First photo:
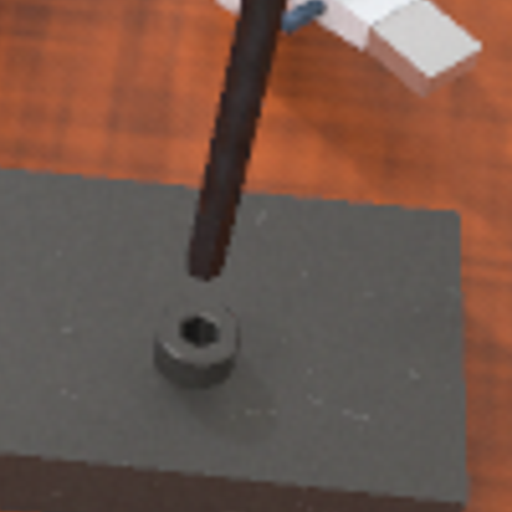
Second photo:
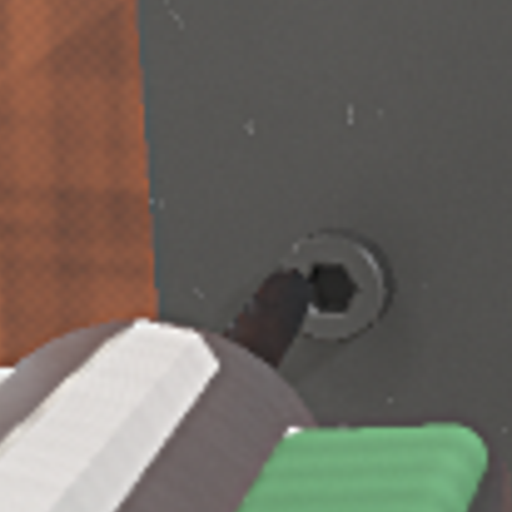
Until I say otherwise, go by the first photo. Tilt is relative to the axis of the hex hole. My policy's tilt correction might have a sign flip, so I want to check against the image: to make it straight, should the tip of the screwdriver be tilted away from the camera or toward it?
The tip should be tilted away from the camera.

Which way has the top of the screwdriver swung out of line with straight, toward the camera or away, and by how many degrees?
Away from the camera, 7°

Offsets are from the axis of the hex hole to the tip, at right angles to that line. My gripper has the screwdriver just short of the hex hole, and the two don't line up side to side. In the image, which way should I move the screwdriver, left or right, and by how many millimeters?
Right, 1.3 mm

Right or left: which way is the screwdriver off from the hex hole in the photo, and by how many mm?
Left, 1.3 mm

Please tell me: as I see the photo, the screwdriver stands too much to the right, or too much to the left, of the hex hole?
Too much to the left

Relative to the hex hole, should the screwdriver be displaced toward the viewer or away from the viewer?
Away from the viewer

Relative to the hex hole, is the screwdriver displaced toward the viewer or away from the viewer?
Toward the viewer

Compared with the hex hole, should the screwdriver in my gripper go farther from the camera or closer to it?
It should go farther from the camera.
